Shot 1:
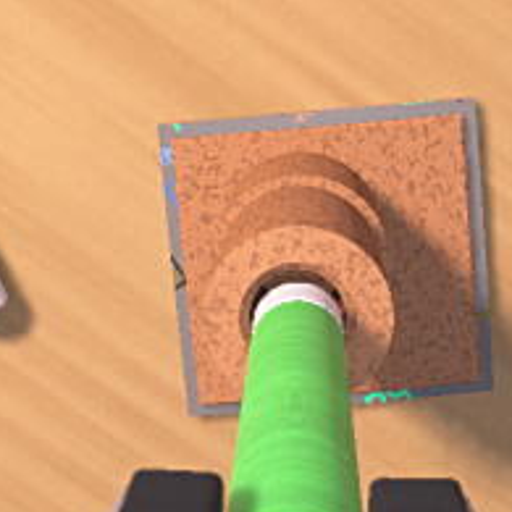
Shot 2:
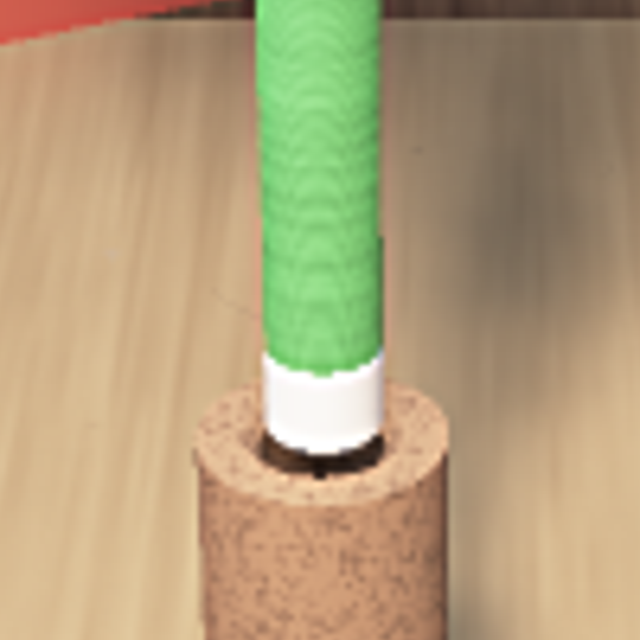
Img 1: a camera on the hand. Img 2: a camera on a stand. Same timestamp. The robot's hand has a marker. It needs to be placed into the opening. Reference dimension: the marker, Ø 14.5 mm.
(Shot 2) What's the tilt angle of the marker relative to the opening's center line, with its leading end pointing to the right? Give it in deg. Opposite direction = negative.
0.0
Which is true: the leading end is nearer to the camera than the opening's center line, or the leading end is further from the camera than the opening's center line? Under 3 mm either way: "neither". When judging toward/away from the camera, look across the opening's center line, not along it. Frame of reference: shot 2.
neither
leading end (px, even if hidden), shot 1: (298, 323)
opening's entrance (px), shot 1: (297, 319)
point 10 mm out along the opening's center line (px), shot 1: (297, 336)
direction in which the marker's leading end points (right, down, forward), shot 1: [-0.01, -0.05, 1.00]
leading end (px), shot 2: (324, 426)
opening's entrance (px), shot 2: (321, 435)
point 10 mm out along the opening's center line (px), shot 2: (320, 366)
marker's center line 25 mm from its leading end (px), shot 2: (321, 249)
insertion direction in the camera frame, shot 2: [0.03, 0.80, 0.60]
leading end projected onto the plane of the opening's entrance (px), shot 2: (324, 434)
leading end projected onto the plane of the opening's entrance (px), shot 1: (298, 322)
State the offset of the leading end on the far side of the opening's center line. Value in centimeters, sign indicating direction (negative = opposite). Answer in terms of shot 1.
0.0
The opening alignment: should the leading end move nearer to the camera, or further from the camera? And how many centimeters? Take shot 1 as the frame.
0.0 cm
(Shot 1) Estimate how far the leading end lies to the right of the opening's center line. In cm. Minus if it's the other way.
0.0
